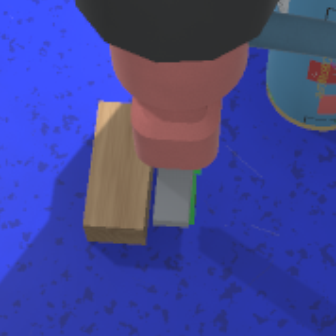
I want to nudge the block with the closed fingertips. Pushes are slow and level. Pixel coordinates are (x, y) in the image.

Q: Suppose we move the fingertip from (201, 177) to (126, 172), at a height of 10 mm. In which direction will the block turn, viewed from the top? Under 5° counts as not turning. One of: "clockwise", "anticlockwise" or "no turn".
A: no turn
